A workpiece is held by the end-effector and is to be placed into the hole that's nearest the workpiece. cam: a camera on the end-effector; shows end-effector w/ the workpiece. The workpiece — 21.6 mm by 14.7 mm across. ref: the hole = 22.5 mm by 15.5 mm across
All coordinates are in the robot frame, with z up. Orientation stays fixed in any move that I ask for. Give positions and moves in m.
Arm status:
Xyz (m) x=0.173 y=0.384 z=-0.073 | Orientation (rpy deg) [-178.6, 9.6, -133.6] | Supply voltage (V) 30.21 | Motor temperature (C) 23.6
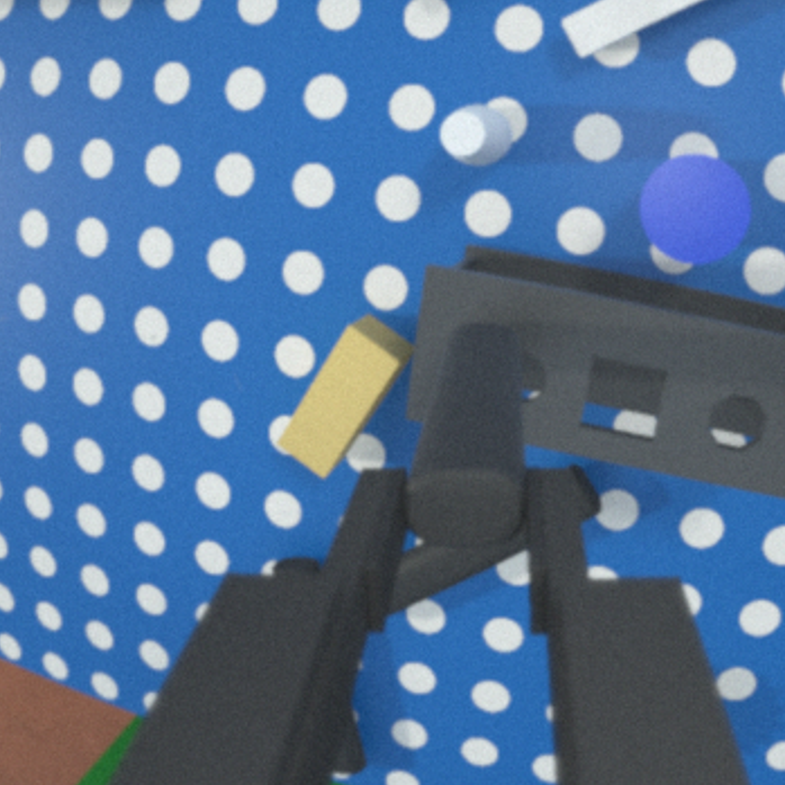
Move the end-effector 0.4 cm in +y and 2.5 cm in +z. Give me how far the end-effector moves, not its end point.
x=0.000 y=0.004 z=0.025
